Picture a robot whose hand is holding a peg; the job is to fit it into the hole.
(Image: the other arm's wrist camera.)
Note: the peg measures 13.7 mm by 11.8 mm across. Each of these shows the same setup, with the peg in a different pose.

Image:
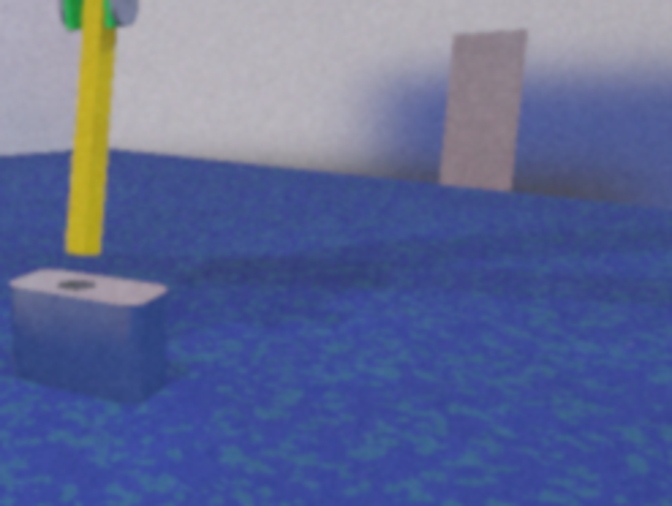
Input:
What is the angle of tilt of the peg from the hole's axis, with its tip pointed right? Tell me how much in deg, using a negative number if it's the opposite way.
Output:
-5.2
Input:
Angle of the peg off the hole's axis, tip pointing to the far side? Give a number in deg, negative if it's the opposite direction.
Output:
-5.5
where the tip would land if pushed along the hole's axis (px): (83, 285)

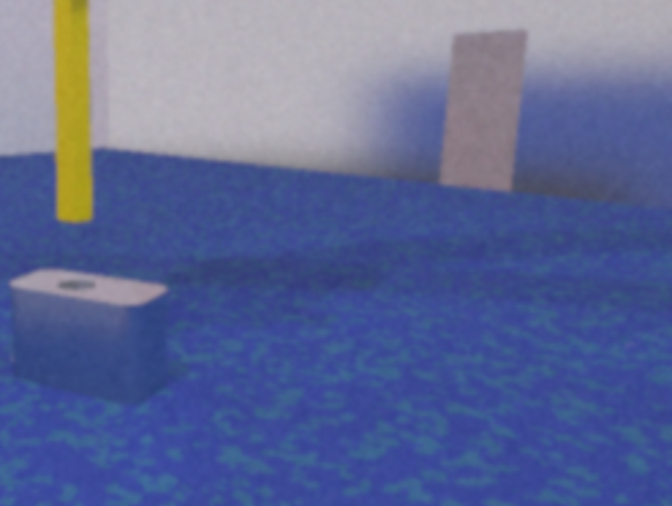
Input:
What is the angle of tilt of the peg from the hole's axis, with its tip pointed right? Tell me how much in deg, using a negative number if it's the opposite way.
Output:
0.0
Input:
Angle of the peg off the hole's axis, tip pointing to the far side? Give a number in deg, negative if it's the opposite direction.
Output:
0.0
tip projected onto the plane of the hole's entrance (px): (76, 285)
